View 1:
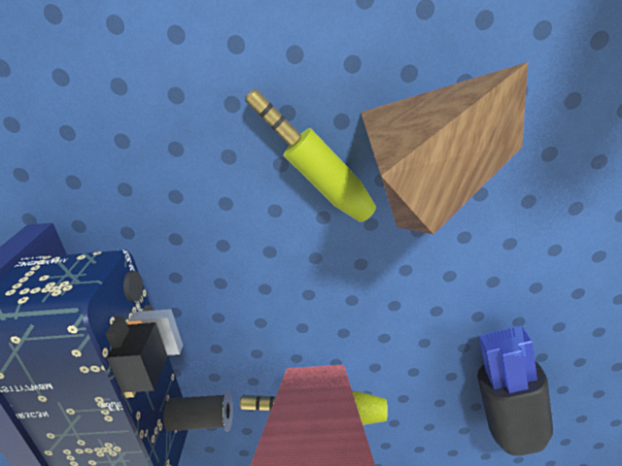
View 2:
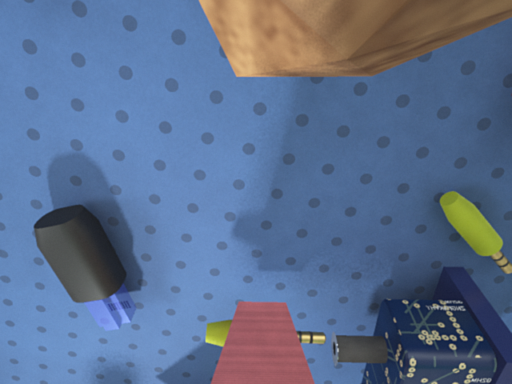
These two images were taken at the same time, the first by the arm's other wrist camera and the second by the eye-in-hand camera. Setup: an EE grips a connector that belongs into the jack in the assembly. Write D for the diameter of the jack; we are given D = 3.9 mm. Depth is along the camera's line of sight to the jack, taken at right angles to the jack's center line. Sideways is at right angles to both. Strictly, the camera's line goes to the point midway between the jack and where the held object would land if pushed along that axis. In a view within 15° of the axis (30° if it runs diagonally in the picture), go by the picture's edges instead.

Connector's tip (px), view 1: (240, 401)
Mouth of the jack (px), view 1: (227, 410)
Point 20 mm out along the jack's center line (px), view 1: (306, 405)
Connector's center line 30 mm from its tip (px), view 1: (357, 408)
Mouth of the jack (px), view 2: (334, 348)
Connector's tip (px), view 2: (324, 338)
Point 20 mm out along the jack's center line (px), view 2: (269, 347)
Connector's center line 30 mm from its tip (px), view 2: (230, 333)
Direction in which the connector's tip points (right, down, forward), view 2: [0.99, 0.08, 0.08]
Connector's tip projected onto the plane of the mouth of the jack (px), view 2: (333, 338)
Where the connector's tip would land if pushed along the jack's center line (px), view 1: (230, 402)

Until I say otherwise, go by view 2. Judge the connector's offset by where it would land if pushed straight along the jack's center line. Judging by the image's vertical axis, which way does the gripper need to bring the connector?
Down

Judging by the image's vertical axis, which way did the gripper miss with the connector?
Up

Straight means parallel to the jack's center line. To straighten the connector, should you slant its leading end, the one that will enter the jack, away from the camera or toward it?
toward

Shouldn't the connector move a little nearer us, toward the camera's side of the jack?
Yes

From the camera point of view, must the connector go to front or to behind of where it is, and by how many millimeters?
To front, 1.3 mm

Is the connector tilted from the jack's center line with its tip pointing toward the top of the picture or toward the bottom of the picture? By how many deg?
Down, 1°
